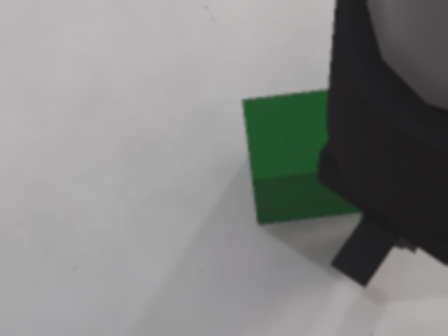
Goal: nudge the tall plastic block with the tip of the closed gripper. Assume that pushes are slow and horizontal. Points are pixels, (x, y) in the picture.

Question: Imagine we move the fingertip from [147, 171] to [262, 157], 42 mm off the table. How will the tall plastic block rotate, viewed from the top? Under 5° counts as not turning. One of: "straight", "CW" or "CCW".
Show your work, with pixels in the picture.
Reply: In the picture, it goes mostly right.
The center of mass is at [312, 158]. Projected to the push's height, it's at [313, 151].
The push's line passes through the center of mass.
Pushing right, through the center of mass, slides it with almost no turn.
Answer: straight
